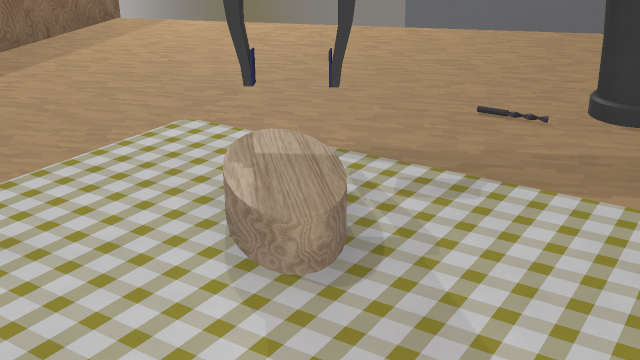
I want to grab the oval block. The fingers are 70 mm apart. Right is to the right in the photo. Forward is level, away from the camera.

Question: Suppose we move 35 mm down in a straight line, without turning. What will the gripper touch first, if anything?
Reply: Nothing
